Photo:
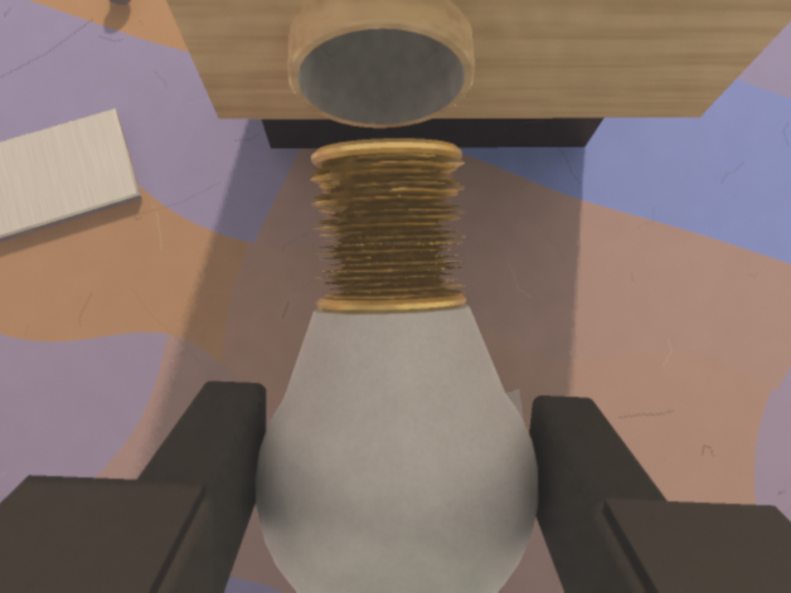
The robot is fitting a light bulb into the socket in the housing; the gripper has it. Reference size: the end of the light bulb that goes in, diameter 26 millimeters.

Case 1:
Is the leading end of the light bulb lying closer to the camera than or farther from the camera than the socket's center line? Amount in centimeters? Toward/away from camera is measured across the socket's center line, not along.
farther, 0.5 cm
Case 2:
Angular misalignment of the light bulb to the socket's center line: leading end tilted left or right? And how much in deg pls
left, 1°
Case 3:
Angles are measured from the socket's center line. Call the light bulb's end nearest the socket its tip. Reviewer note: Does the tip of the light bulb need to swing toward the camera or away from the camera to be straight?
The tip needs to swing 18° away from the camera.
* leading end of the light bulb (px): x=386, y=151
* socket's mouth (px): x=381, y=82
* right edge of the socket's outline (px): x=464, y=81
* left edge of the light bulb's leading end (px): x=315, y=153
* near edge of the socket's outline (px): x=380, y=28
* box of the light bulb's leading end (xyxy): [315, 138, 457, 162]
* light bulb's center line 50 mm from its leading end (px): x=395, y=447
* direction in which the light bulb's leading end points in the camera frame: [-0.03, -1.00, -0.06]
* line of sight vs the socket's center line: 57°
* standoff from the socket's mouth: 1.0 cm
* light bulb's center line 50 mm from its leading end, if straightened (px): x=393, y=462
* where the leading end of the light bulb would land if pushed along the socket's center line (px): x=385, y=97
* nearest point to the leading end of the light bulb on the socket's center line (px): x=382, y=138
